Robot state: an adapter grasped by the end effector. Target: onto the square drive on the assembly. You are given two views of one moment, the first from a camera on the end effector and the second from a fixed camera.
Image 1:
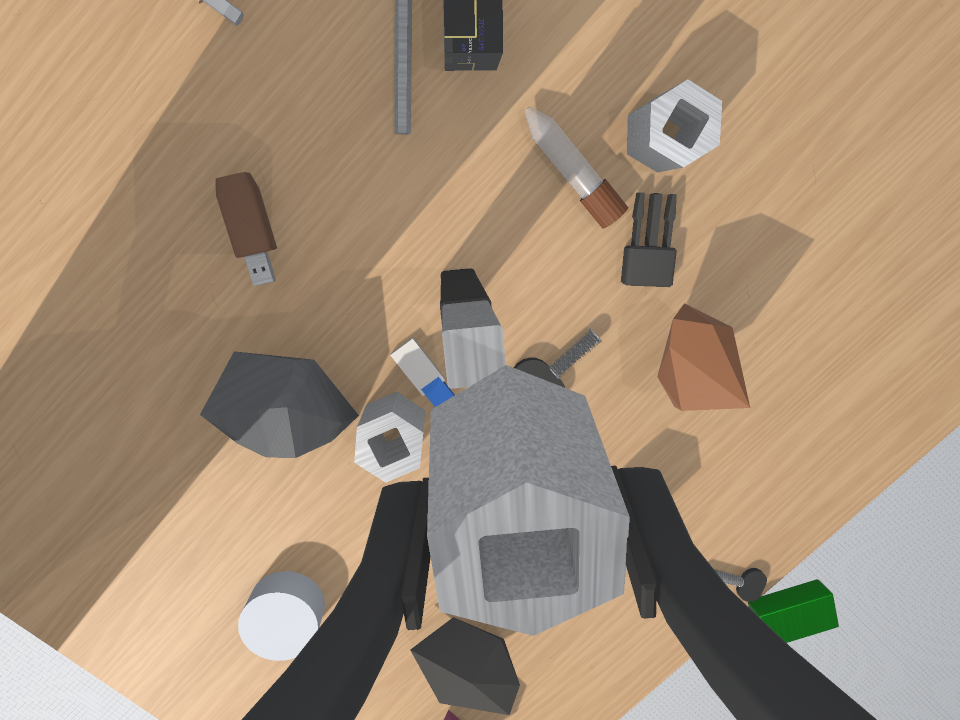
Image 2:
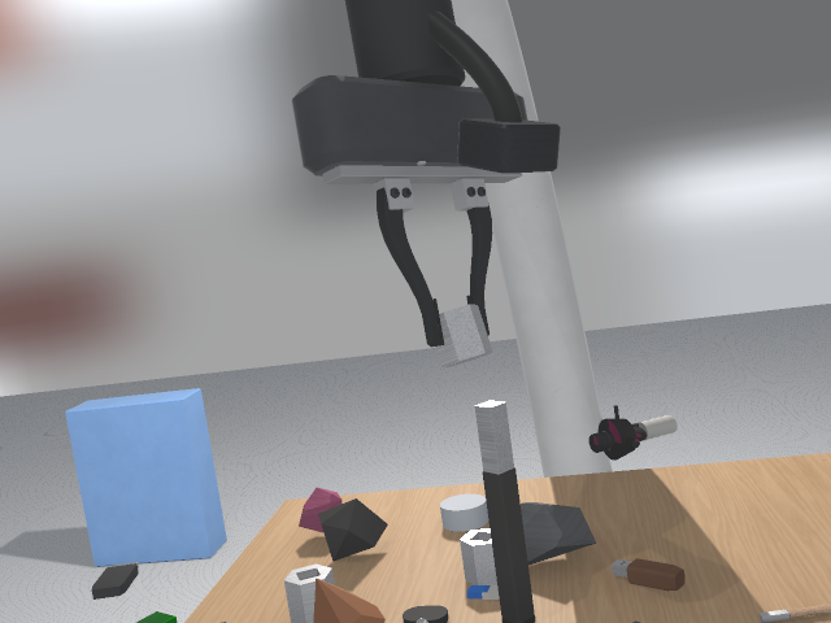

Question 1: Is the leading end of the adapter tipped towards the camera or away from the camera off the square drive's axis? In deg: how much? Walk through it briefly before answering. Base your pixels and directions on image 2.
If it were straight, the adapter would be seen about 79° from end-on
It's seen about 93° from end-on
Its rear end leans 93 - 79 = 14° away from the camera, so its leading end points towards the camera
Final answer: 14° towards
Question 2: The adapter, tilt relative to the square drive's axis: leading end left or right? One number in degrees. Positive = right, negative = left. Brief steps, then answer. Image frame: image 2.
Leading end at x=467, y=360
20 mm back along its center line: x=456, y=325
If it were straight, that would be at x=462, y=324
The difference has a component of 6.6 px left
At about 1.83 px/mm, that's 6.6 / 1.83 = 3.6 mm
Its rear end leans asin(3.6 / 20) = 10° that way, so its leading end points right
Final answer: 10
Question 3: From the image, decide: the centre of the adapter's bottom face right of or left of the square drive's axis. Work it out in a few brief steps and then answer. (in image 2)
Leading end at x=467, y=360, square drive at x=490, y=404
Gap along the axis ≈ 25.0 mm
Pushed straight on, it lands at x=473, y=404
Its miss has a component of 16.4 px left
Scale that way ≈ 1.83 px/mm
Offset = 16.4 / 1.83 = 9.0 mm
Final answer: Left
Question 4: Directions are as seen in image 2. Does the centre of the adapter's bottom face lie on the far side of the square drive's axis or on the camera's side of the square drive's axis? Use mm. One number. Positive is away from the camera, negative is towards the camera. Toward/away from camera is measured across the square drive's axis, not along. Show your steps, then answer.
Image 2: leading end at x=467, y=360, square drive at x=490, y=404
Image 1: leading end at x=510, y=437, square drive at x=474, y=357
Let g be the gap along the axis, d the offset away from image 2's camera, and s the offset to the right in image 2
s ≈ -8.9 mm
In image 2 it looks 25.1 mm out along the axis: 0.97 g + 0.23 d = 25.1
In image 1 it looks 2.9 mm across the axis (right is positive): -0.77 d - 0.64 s = 2.9
Solving: g = 25.0 mm, d = 3.6 mm
Final answer: 3.6
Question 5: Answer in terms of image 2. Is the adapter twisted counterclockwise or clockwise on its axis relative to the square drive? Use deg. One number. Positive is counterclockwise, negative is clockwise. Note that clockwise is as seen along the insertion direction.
0
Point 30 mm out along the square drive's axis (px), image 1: x=484, y=400
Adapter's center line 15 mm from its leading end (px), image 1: x=519, y=498
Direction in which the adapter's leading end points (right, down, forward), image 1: [-0.05, -0.50, 0.86]
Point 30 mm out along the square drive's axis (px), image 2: x=483, y=350
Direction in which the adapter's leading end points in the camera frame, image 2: [0.30, 0.95, -0.12]
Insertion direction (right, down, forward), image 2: [0.14, 0.98, 0.12]
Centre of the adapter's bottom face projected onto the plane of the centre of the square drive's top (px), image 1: x=497, y=394
